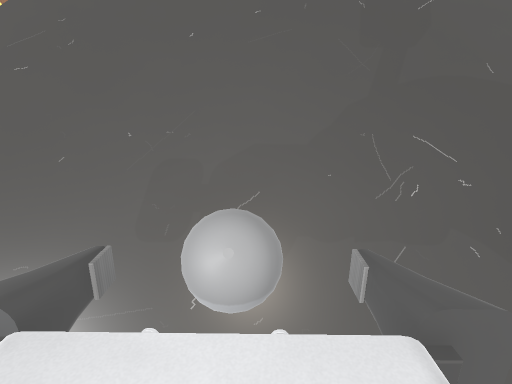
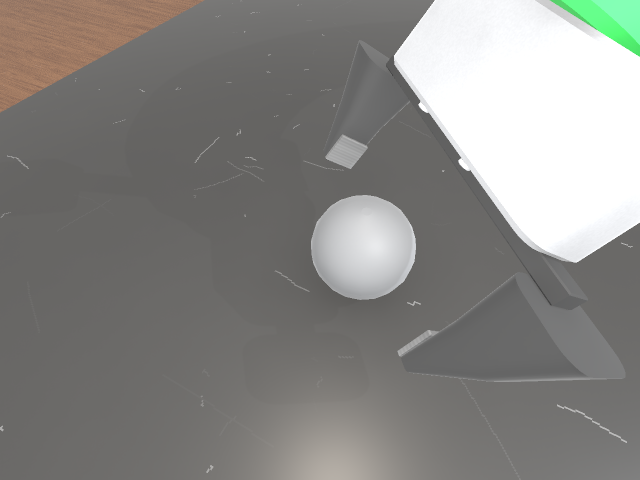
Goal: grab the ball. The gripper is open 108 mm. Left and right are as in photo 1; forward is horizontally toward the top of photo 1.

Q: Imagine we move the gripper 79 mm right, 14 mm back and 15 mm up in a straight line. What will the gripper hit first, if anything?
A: The ball
